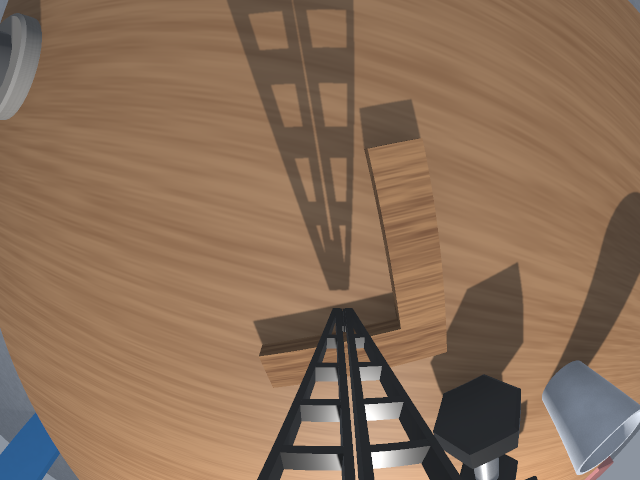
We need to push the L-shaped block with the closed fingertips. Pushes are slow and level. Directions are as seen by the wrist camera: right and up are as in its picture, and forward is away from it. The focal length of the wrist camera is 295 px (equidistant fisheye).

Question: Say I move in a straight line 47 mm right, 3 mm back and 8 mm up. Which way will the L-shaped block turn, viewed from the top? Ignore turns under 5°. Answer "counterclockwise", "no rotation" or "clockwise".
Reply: no rotation

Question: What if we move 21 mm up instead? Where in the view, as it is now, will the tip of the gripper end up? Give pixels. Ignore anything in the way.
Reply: (342, 273)
